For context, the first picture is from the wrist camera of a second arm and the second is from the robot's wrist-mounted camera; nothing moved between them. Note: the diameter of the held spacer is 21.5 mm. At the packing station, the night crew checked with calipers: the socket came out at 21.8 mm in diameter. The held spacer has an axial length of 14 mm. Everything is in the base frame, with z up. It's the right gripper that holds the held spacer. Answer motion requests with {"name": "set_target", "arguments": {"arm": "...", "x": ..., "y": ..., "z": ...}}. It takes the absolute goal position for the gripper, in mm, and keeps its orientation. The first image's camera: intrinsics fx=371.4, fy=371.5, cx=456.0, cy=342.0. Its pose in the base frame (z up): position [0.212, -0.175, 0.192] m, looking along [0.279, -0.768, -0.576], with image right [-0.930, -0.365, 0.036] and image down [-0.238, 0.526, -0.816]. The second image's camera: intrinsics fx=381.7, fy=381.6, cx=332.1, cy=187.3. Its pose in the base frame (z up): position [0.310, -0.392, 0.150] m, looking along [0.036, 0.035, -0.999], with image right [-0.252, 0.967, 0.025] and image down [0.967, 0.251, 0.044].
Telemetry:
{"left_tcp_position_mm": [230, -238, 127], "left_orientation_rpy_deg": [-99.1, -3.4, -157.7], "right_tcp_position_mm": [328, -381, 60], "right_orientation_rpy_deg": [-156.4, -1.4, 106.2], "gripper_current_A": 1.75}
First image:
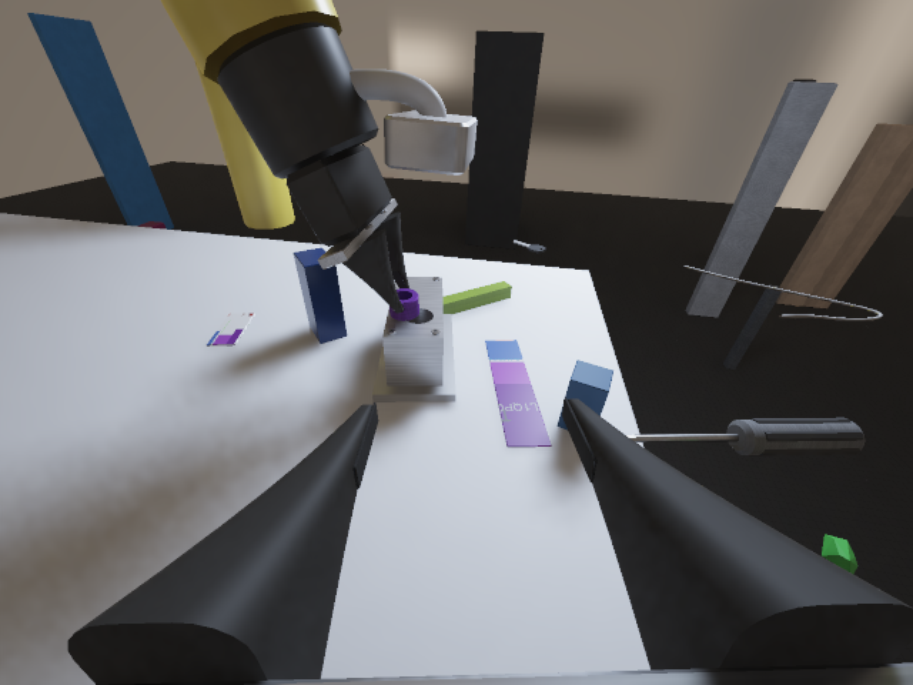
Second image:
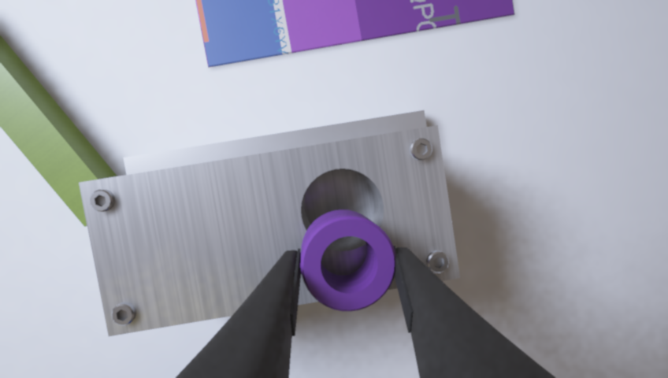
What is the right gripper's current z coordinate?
60
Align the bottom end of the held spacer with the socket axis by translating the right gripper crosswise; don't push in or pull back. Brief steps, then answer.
Now at [328, -381, 60]
Move by [-10, -3, 0]
x: 328 - 10 = 318
y: -381 - 3 = -384
z: 60 + 0 = 60
Answer: {"name": "set_target", "arguments": {"arm": "right", "x": 318, "y": -384, "z": 60}}
